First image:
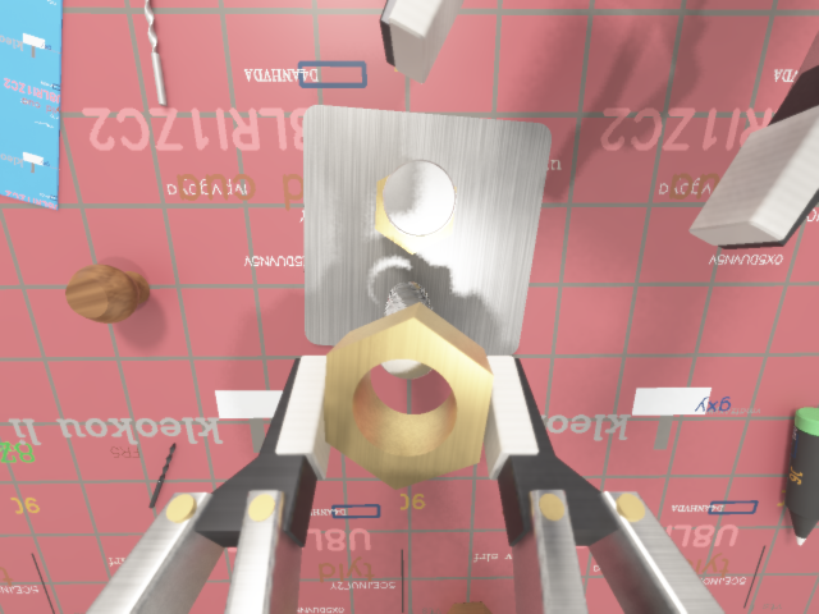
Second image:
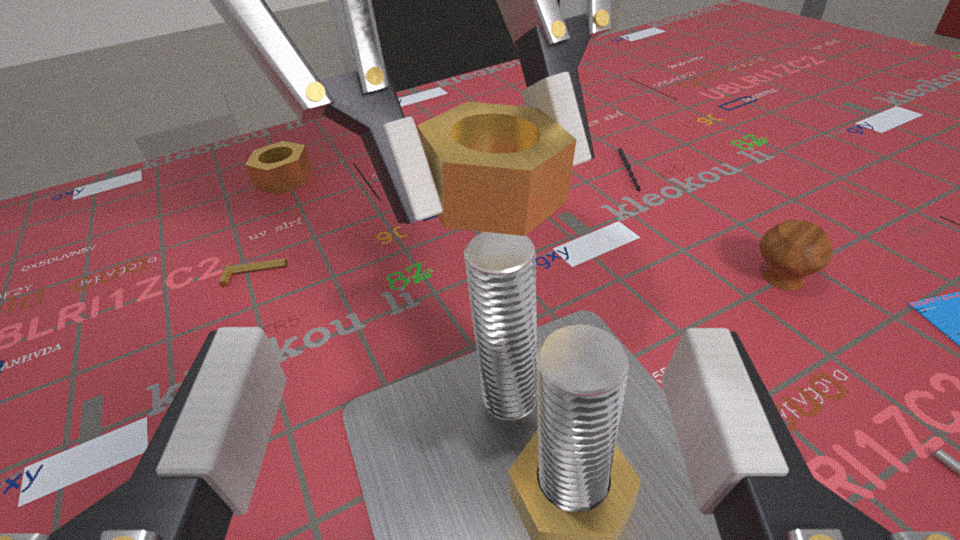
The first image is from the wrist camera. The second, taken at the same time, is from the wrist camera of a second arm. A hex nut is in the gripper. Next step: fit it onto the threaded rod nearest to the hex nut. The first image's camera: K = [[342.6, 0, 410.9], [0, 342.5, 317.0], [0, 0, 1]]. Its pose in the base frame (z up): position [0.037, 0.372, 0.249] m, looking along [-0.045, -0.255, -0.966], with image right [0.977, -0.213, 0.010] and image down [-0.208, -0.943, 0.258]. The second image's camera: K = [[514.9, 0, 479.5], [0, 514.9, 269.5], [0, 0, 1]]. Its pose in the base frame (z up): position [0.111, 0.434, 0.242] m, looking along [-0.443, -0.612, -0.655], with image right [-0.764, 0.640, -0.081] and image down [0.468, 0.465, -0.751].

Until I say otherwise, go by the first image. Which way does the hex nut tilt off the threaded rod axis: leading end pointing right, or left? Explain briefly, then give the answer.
Leading end at (411, 375)
20 mm back along its center line: (404, 408)
If it were straight, that would be at (412, 411)
The difference has a component of 8.5 px left
At about 4.24 px/mm, that's 8.5 / 4.24 = 2.0 mm
Its back end leans asin(2.0 / 20) = 6° that way, so its leading end points right
=> Right
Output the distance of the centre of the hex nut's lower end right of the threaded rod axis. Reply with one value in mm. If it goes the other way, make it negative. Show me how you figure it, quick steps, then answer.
Leading end at (411, 375), threaded rod at (408, 350)
Gap along the axis ≈ 20.8 mm
Pushed straight on, it lands at (411, 350)
Its miss has a component of 2.7 px right
Scale that way ≈ 2.85 px/mm
Offset = 2.7 / 2.85 = 0.9 mm
=> 0.9
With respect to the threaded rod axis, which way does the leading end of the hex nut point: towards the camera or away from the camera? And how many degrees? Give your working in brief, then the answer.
Leading end at (411, 375)
20 mm back along its center line: (404, 408)
If it were straight, that would be at (412, 411)
The difference has a component of 3.2 px towards the camera
At about 3.8 px/mm, that's 3.2 / 3.8 = 0.8 mm
Its back end leans asin(0.8 / 20) = 2° that way, so its leading end points away from the camera
=> Away, 2 deg
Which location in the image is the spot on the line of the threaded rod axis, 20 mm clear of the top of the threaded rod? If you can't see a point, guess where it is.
(408, 374)
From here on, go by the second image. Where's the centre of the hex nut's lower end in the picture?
(492, 195)
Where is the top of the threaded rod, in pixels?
(499, 248)
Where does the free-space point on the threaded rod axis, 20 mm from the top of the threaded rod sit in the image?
(495, 197)
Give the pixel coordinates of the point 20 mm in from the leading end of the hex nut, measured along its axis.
(495, 133)
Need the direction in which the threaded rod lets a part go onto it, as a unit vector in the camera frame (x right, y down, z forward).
[0.08, 0.75, 0.65]
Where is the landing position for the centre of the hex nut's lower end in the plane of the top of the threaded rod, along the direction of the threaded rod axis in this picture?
(496, 249)
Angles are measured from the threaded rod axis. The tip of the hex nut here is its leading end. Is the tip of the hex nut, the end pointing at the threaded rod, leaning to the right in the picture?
No
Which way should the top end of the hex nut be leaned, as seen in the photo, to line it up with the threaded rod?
Left
